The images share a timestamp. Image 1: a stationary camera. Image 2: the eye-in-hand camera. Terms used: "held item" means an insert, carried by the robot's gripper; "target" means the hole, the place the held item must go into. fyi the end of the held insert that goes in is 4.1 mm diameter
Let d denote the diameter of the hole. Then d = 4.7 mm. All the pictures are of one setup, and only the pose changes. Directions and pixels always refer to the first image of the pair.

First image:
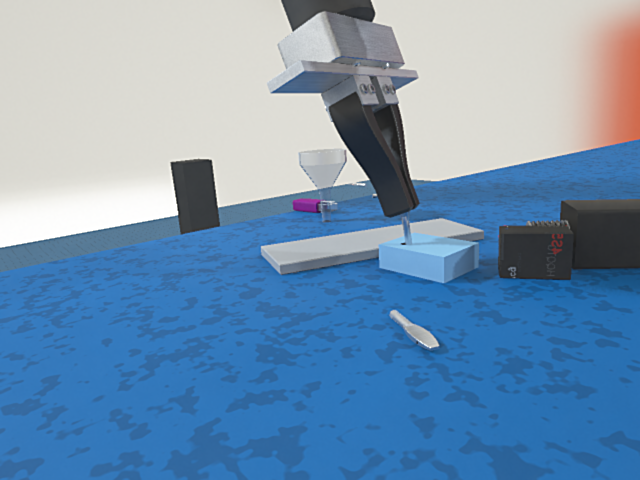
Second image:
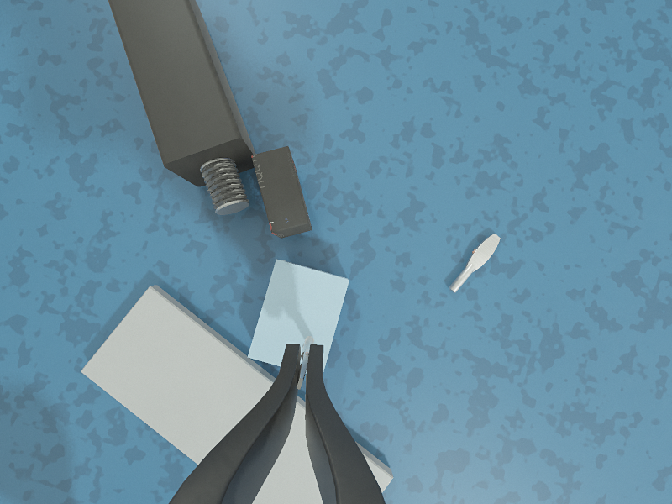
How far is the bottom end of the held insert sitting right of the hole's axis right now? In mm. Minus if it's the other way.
2.5
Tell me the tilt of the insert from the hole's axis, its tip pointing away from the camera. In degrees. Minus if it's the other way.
-4
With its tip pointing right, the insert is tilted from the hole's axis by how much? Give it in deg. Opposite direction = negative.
7
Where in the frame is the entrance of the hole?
(404, 243)
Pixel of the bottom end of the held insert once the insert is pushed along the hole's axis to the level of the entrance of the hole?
(408, 244)
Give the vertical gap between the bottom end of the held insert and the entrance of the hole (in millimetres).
0.4

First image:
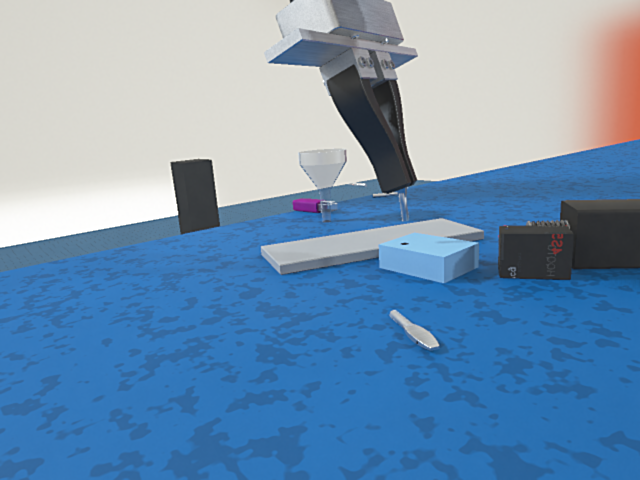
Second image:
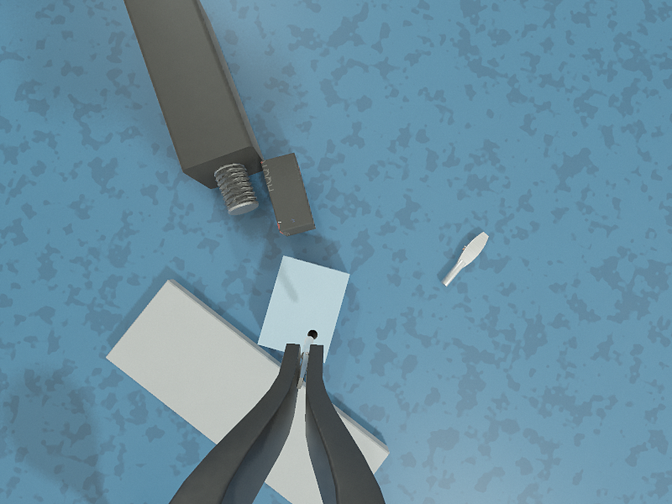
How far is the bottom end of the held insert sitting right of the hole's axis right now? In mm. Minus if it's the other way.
1.1
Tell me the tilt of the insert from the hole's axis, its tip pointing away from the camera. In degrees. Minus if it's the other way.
-3
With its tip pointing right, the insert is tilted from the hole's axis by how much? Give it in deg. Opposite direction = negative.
6
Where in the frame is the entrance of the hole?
(404, 243)
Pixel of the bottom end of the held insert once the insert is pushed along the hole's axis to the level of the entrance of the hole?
(406, 243)
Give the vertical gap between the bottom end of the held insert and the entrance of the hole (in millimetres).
14.0

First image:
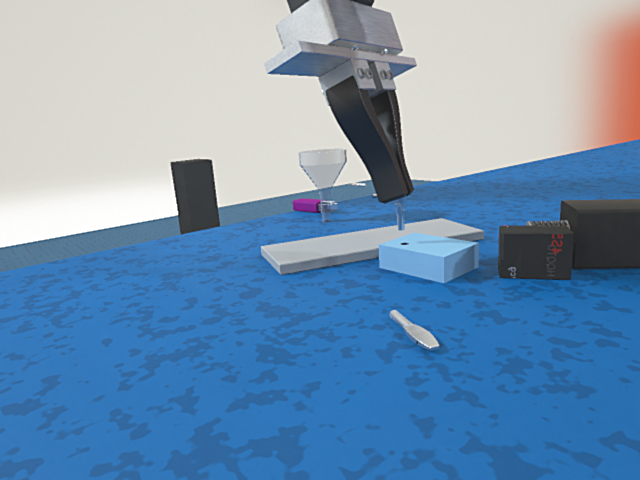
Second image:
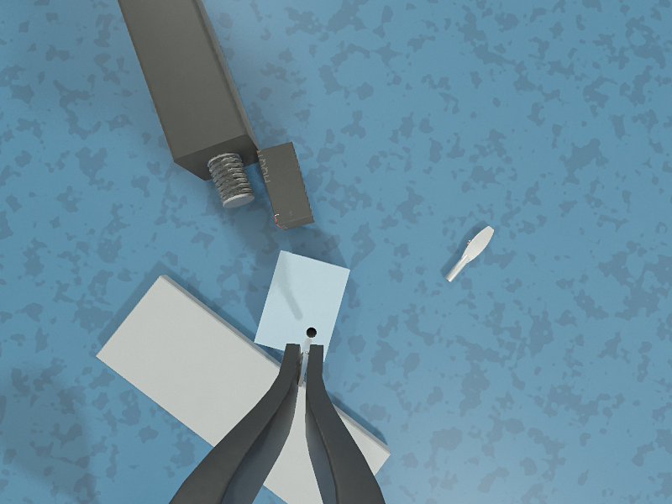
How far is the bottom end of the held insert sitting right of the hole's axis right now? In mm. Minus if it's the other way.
-1.5
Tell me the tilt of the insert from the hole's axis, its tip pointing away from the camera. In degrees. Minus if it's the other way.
-1
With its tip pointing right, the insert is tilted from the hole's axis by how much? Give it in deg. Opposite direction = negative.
3
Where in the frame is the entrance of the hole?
(404, 243)
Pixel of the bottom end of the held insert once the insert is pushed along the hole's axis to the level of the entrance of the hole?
(401, 243)
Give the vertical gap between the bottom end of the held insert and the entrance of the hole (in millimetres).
8.2

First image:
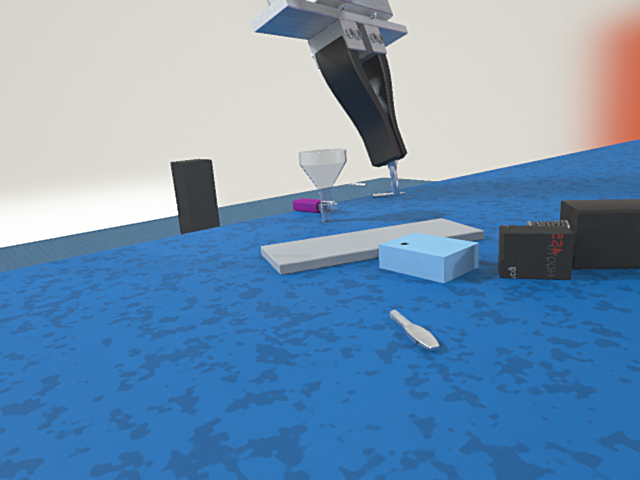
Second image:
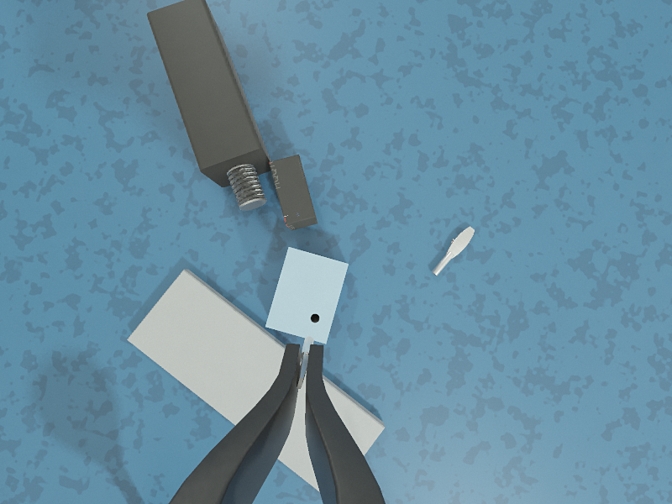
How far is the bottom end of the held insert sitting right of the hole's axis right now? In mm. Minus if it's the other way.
-3.8
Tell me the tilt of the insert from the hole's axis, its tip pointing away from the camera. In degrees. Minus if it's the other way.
-3
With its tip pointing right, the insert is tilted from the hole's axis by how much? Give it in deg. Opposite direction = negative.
6
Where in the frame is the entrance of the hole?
(404, 243)
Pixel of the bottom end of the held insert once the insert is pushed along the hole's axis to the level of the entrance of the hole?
(398, 242)
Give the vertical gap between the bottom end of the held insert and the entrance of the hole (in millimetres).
29.5
